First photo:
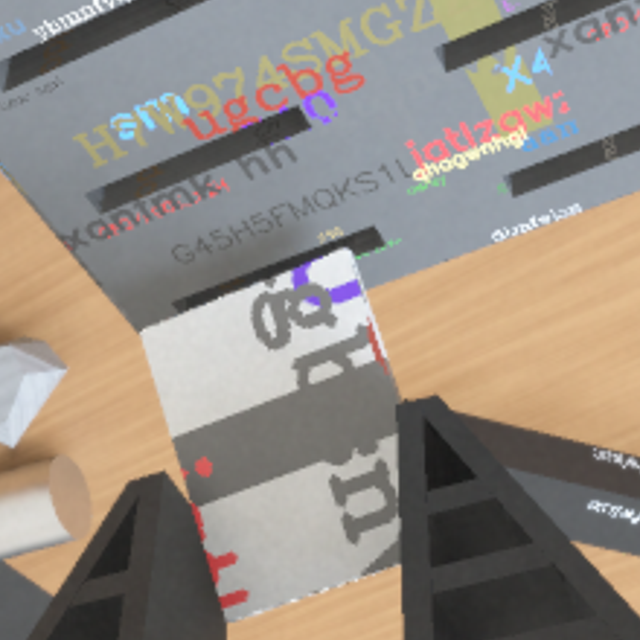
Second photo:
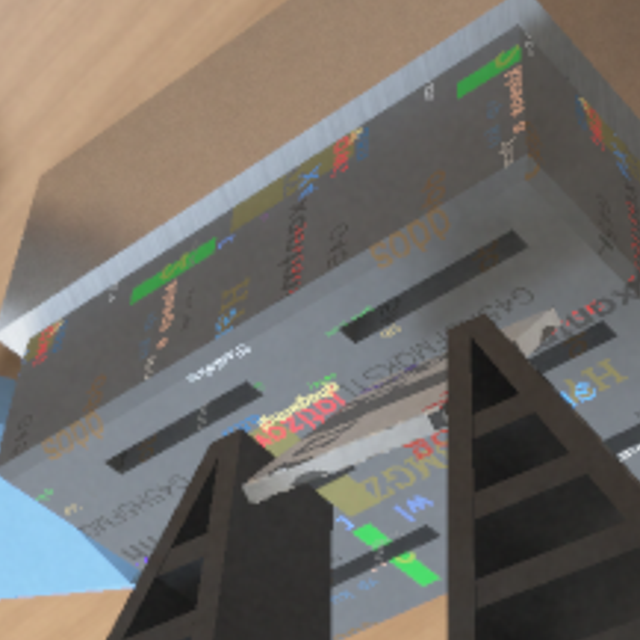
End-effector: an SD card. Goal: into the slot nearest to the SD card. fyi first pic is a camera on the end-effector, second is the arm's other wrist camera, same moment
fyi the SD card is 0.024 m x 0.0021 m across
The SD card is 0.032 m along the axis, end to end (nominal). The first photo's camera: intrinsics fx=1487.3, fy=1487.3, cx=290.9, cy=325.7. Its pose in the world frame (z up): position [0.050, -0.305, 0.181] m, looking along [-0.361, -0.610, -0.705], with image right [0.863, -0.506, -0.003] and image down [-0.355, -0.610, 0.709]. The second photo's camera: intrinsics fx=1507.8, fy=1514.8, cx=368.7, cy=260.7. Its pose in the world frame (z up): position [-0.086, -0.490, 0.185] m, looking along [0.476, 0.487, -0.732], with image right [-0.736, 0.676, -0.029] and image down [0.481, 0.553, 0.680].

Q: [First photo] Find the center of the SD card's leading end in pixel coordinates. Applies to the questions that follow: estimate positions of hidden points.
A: (243, 290)
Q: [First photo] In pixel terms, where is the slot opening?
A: (276, 274)
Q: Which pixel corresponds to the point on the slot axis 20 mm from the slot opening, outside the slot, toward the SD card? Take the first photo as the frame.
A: (274, 410)
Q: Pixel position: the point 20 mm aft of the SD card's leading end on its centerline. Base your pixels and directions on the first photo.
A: (301, 471)
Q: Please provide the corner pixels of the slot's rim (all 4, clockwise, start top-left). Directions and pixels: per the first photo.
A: (170, 302), (374, 225), (386, 245), (185, 320)
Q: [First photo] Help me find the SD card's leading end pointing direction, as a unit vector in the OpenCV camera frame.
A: [-0.30, -0.92, 0.24]
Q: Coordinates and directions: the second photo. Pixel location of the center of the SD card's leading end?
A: (466, 352)
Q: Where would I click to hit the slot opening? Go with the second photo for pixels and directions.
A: (430, 289)
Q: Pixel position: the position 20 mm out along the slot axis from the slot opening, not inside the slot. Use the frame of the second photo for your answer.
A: (430, 423)
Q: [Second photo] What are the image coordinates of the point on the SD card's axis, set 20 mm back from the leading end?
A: (393, 414)
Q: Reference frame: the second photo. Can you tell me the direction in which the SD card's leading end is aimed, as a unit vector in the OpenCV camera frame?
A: [0.42, -0.25, 0.87]
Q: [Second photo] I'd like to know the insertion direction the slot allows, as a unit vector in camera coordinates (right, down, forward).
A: [0.03, -0.68, 0.73]
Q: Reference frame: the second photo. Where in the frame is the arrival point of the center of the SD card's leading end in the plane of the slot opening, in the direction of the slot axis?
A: (465, 310)
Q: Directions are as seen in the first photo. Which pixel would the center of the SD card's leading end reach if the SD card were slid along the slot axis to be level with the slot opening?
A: (245, 247)
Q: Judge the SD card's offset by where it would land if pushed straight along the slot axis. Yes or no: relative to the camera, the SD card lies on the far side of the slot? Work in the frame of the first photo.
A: No
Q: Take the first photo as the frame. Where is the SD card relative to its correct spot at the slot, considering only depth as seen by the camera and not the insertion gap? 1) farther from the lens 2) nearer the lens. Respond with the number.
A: 2
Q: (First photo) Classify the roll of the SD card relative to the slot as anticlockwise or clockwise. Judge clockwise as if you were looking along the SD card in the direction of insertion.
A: clockwise
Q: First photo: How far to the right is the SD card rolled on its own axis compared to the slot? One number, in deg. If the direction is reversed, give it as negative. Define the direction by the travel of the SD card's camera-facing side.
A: 4
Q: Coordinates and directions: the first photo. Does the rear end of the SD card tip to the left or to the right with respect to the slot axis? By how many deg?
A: 19 degrees right
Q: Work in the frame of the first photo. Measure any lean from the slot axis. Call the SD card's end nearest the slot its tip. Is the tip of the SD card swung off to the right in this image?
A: No.
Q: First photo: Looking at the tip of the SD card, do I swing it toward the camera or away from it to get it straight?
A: Away
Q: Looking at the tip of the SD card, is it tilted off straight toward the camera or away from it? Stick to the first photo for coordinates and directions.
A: Toward
